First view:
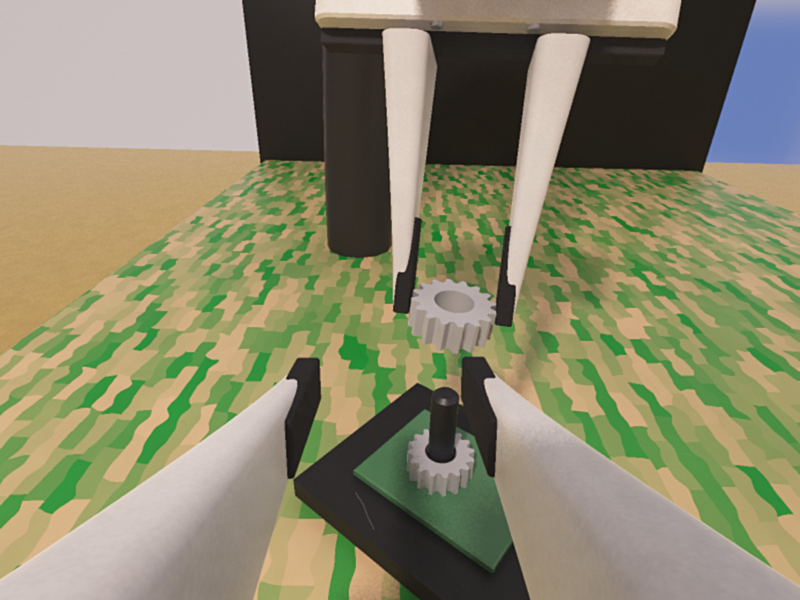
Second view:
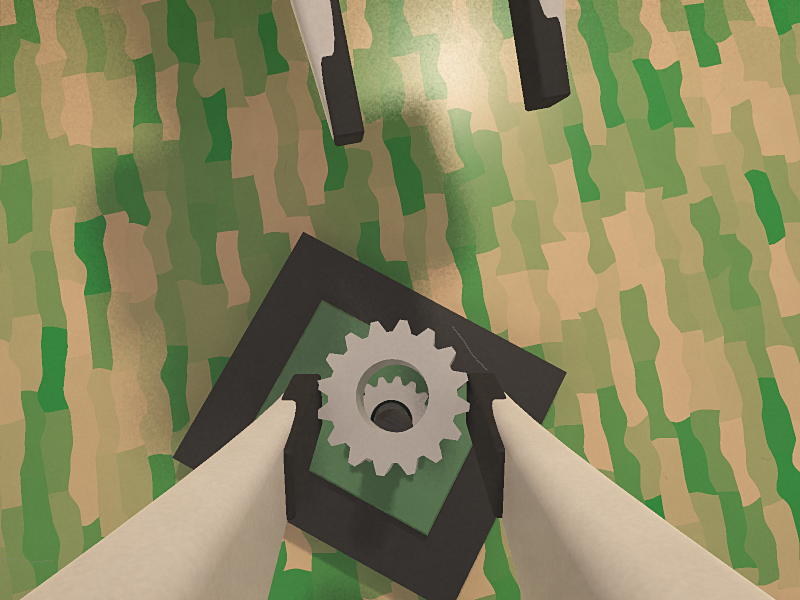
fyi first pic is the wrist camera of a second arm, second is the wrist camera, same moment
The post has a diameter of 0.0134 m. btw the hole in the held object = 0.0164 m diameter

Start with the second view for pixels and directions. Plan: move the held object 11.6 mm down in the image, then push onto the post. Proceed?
Not yet. Tilt the held object's back end 6 deg right and 4 deg down in the image, pivoting on its leading end. Then make that move, and slide it straight on.
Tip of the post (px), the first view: (445, 392)
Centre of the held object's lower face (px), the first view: (449, 326)
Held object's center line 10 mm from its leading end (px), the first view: (453, 306)
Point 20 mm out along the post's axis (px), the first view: (448, 358)
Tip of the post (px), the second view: (393, 430)
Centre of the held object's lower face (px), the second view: (396, 398)
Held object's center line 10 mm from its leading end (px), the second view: (393, 396)
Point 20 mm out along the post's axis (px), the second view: (394, 436)
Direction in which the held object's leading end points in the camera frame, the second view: [0.07, 0.21, 0.98]
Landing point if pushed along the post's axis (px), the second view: (393, 393)
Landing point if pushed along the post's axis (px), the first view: (442, 408)

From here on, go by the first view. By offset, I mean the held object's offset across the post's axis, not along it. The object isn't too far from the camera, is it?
No, it isn't.

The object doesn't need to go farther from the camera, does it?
Yes, it does.
